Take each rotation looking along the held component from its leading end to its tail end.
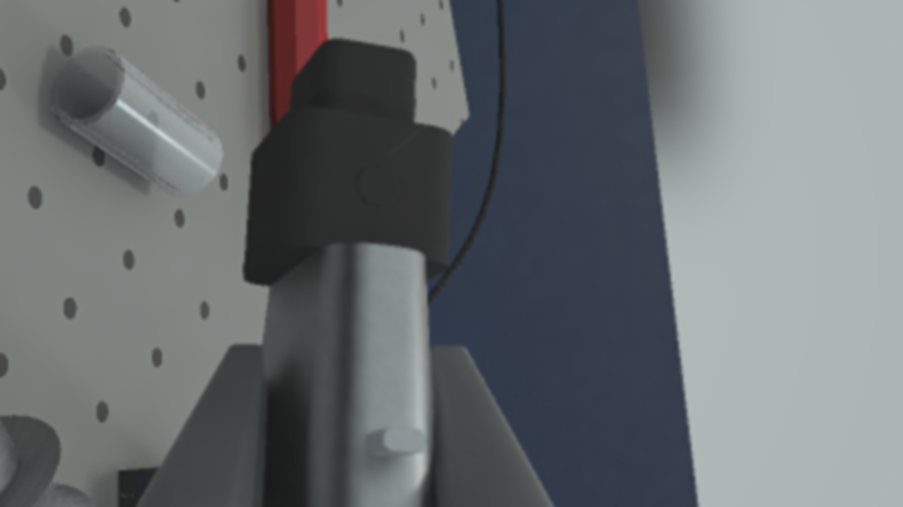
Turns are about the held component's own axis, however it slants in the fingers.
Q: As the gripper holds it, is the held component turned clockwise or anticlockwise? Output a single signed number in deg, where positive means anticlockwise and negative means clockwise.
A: 18
